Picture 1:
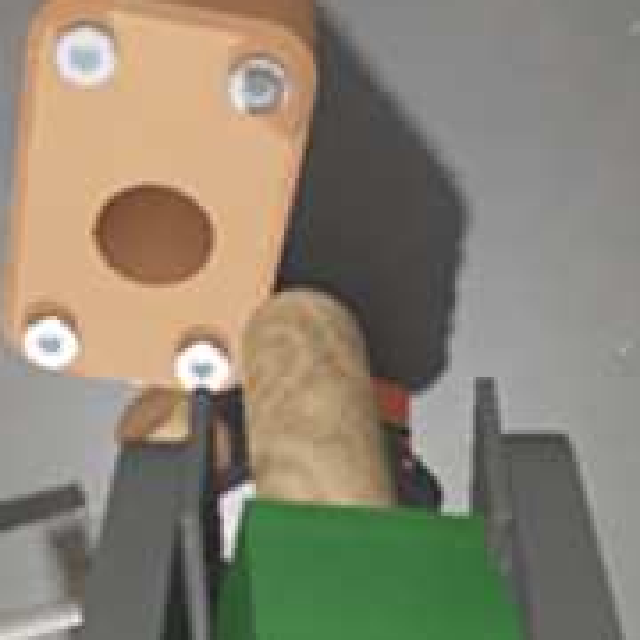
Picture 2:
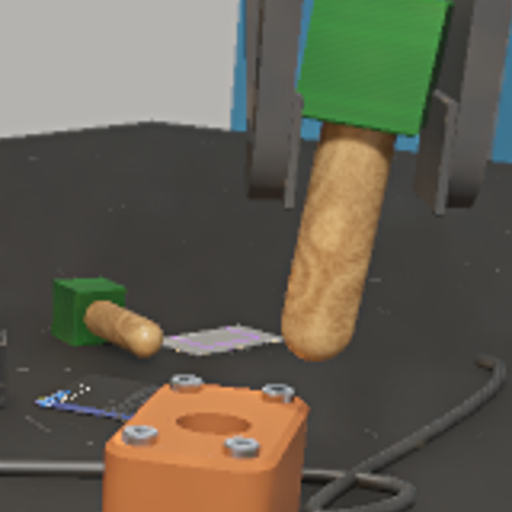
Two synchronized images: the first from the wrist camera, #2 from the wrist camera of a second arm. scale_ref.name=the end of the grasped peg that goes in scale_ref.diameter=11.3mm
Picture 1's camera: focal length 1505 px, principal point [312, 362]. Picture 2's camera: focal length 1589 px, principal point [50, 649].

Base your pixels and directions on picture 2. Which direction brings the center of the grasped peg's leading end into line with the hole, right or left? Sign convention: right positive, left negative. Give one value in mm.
-14
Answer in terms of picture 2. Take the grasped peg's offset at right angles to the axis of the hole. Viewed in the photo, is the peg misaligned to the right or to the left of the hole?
Right
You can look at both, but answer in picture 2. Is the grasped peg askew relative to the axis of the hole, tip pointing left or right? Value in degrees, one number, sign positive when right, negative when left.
-6
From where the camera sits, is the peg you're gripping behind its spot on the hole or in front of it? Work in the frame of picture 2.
In front
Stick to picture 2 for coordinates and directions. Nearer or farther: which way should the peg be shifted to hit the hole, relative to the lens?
Farther
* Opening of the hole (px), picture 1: [154, 236]
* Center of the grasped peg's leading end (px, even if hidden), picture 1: [295, 316]
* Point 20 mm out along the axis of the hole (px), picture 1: [134, 357]
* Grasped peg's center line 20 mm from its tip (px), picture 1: [318, 454]
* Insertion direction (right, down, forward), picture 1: [0.01, -0.60, 0.80]
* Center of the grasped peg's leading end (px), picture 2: [310, 359]
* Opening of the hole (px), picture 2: [213, 423]
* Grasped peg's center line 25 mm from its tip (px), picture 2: [344, 197]
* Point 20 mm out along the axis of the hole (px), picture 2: [223, 299]
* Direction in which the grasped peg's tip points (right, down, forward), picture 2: [-0.14, 0.90, 0.42]
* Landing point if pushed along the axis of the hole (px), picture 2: [302, 431]
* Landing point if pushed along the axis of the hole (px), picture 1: [297, 248]
